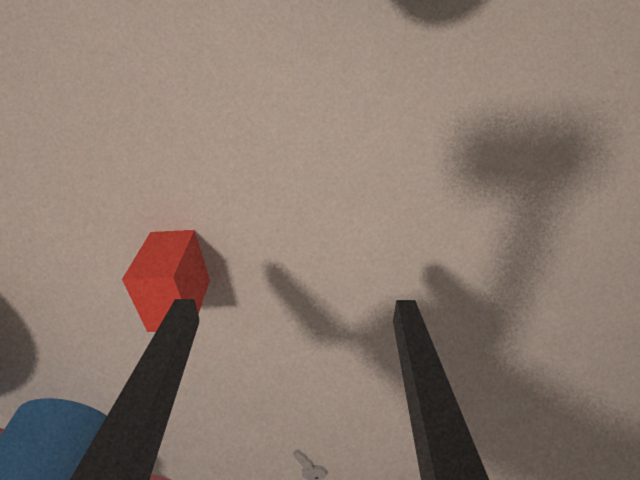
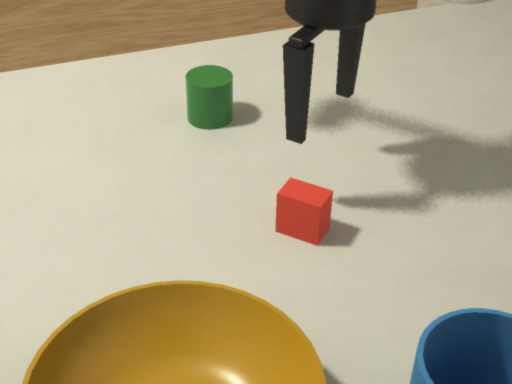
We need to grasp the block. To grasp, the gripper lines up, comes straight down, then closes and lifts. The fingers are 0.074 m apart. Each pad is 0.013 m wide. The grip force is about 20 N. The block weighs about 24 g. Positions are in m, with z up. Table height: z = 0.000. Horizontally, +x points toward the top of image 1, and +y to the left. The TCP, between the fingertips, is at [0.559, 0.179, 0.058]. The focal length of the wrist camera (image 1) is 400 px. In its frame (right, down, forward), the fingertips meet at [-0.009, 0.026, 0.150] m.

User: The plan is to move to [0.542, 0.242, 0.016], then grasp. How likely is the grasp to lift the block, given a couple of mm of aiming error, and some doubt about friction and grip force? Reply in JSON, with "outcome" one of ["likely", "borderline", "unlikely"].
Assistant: {"outcome": "likely"}

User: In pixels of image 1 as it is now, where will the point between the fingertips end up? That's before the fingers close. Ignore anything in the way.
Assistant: [172, 270]

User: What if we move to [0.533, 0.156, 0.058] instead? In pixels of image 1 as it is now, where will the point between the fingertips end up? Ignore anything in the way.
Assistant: [355, 353]

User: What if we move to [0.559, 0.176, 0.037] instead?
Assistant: [305, 272]

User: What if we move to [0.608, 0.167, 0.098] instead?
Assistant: [335, 287]

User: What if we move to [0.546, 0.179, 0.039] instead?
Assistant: [299, 299]
